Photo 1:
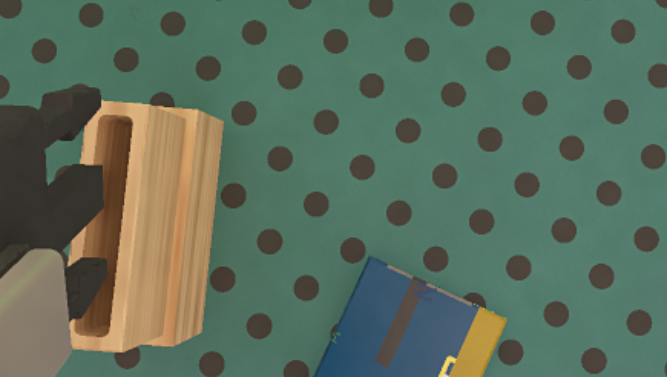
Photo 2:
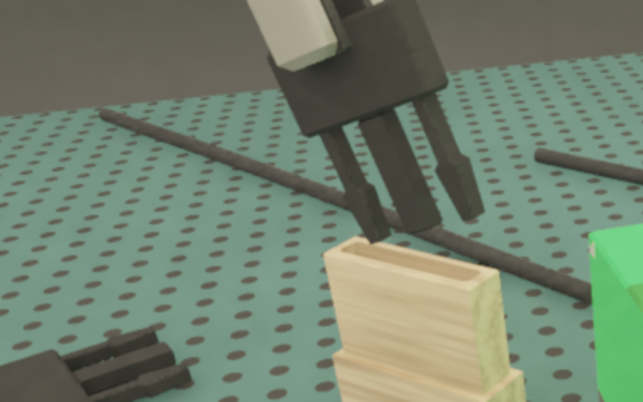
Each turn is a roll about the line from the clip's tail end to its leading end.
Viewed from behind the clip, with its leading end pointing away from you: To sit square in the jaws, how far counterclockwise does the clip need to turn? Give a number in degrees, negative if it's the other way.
3

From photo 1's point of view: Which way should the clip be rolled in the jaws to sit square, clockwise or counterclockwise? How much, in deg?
counterclockwise, 3°

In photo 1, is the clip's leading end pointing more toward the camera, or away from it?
away
